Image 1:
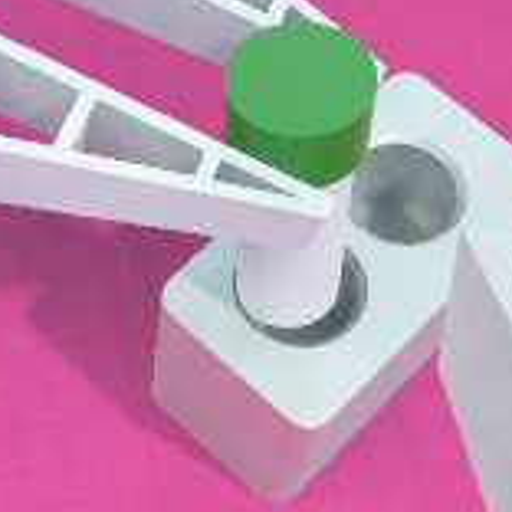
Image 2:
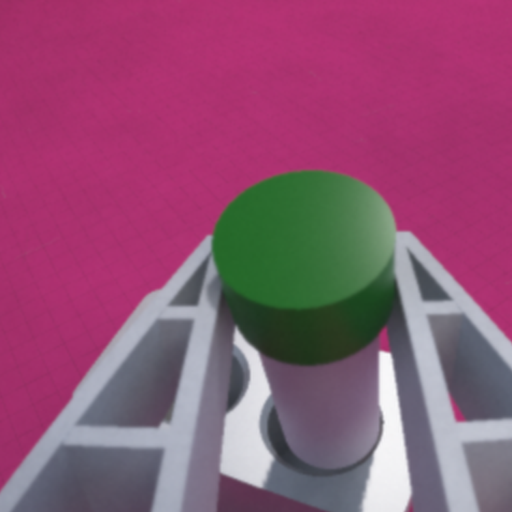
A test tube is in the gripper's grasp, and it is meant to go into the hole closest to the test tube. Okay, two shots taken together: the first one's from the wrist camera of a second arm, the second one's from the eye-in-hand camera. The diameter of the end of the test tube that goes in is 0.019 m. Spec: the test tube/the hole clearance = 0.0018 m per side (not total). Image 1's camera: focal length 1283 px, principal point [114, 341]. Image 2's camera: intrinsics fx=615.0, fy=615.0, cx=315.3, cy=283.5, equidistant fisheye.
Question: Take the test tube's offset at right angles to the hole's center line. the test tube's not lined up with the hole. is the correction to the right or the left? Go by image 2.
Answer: to the left
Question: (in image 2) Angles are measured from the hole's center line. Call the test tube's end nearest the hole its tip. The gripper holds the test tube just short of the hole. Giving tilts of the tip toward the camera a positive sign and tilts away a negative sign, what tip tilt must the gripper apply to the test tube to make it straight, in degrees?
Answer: +8°
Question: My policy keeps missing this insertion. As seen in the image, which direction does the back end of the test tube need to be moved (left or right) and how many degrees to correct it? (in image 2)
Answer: Right, 4 degrees
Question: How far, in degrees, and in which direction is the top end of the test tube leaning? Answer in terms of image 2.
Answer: 4° to the left
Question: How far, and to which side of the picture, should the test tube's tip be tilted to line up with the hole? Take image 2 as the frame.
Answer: 4° to the left
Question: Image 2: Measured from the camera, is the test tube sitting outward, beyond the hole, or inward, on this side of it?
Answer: Inward
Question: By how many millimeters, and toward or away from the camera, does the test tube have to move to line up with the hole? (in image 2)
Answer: 2 mm away from the camera.
